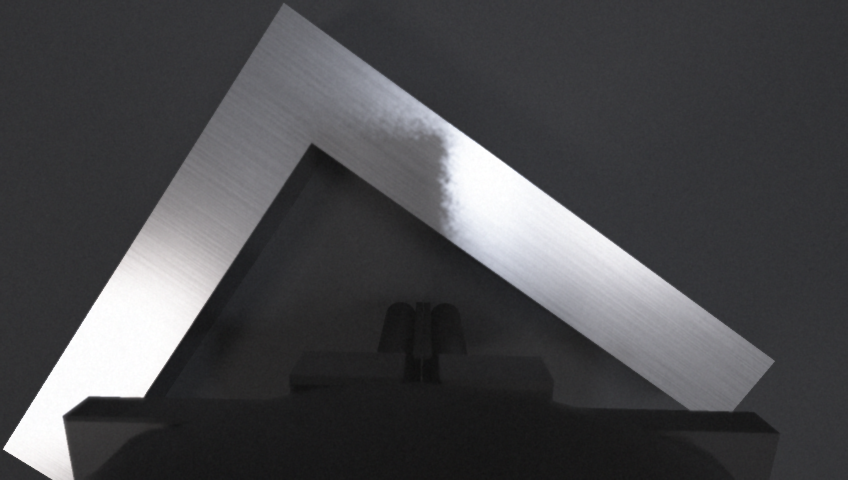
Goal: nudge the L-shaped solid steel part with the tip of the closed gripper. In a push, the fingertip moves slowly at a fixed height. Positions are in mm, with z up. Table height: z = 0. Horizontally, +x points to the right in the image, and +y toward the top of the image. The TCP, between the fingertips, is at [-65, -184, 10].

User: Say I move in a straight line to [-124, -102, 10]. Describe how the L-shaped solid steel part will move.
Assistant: It slides along with almost no turn.
